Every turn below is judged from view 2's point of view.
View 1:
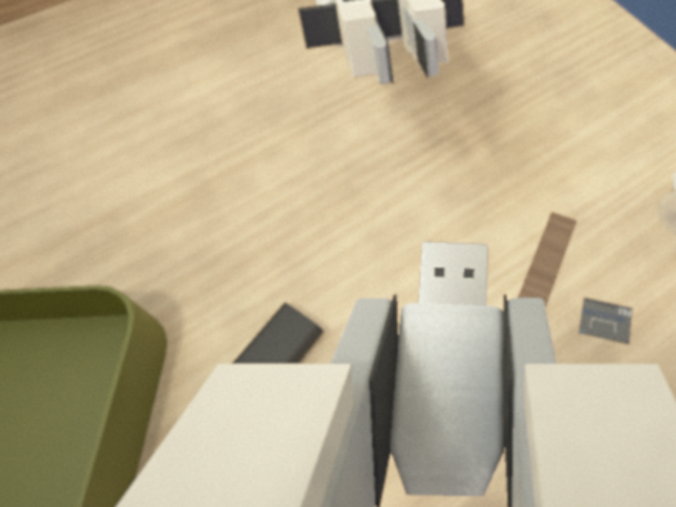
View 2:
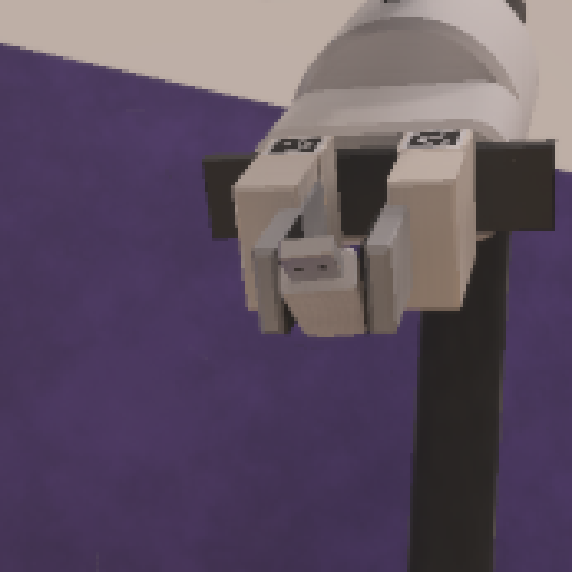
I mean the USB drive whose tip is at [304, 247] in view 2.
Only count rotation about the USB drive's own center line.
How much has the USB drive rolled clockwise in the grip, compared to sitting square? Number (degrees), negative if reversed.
-5
